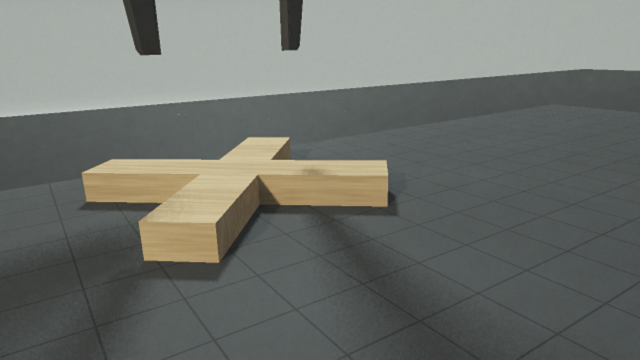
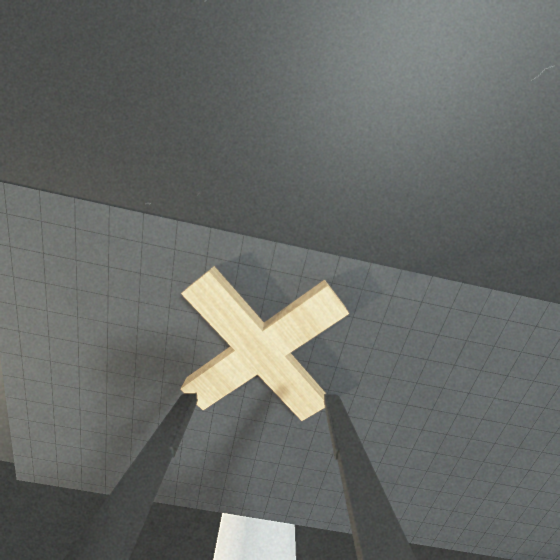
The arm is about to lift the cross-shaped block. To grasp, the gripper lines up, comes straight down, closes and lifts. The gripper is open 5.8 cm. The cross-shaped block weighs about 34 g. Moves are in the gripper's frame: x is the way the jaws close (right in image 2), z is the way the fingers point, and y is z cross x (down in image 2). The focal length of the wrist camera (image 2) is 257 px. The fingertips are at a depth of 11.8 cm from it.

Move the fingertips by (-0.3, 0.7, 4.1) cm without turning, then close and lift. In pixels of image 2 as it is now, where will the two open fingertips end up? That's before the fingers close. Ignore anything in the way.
(215, 357) and (308, 358)

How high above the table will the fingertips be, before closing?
1.5 cm

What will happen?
The fingers miss it, and close on air.
